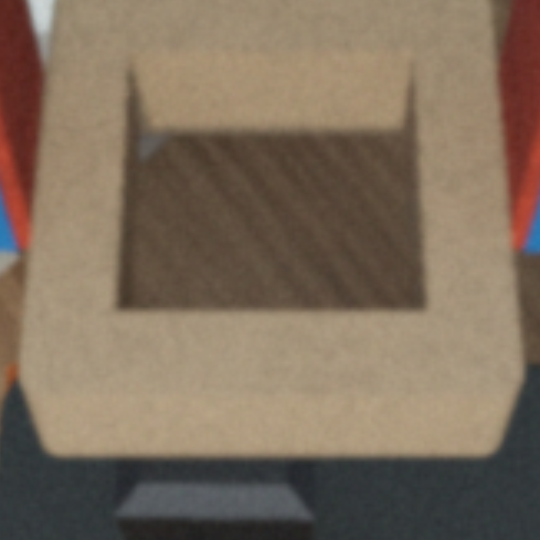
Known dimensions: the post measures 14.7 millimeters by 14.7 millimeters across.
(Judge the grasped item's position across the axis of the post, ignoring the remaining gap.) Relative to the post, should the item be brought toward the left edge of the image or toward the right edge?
It should be brought toward the left edge.
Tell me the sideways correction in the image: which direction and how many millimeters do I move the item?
Left, 5.1 mm
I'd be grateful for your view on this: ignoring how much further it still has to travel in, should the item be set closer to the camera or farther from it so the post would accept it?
closer
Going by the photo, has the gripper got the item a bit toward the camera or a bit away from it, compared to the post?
A bit away from the camera, 8.1 mm.
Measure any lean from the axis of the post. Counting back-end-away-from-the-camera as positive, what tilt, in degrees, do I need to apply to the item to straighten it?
-6.0 degrees
